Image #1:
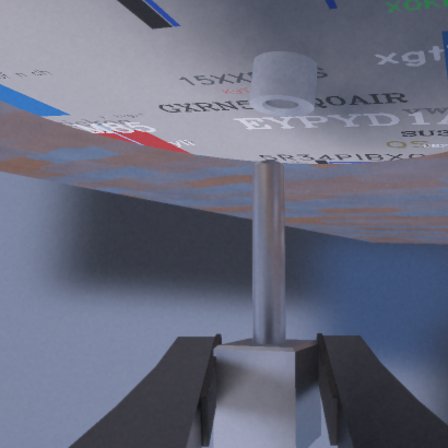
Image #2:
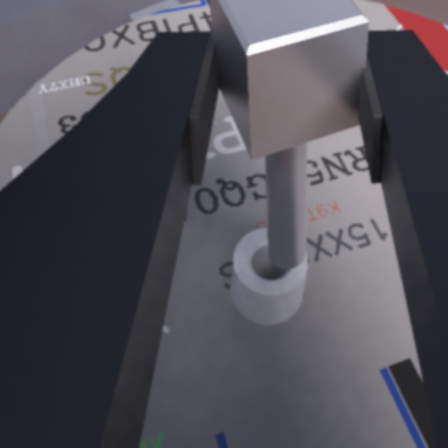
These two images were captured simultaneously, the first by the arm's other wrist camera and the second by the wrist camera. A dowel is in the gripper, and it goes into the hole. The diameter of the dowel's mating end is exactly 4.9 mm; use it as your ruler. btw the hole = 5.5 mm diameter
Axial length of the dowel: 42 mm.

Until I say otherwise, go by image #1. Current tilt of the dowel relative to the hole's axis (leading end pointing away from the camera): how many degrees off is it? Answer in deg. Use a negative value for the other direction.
2.0
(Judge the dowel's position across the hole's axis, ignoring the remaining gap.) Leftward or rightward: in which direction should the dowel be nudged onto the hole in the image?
Rightward
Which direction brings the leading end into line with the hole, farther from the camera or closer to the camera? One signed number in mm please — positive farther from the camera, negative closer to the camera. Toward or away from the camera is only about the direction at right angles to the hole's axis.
7
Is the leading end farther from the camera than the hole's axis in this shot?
No
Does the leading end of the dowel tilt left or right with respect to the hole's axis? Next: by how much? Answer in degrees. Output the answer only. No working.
5.1° left
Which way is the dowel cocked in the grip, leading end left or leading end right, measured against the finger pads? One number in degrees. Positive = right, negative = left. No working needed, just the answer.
0.0
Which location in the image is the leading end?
x=268, y=163
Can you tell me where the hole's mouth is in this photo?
x=281, y=106
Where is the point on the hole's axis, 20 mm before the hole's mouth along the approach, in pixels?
x=271, y=226
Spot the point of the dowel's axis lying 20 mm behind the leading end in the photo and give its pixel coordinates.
x=268, y=295
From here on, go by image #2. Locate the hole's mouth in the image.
x=270, y=259
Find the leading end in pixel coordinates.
x=286, y=254
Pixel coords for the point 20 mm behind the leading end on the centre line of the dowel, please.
x=286, y=147
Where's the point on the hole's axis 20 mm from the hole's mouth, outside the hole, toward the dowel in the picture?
x=282, y=163
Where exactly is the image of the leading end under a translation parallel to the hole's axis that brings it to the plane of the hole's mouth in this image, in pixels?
x=279, y=306
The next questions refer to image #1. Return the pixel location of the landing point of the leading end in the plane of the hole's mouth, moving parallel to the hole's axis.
x=274, y=91
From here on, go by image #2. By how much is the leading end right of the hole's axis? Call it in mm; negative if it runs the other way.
2
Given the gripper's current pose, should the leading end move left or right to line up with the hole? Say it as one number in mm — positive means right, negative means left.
-2
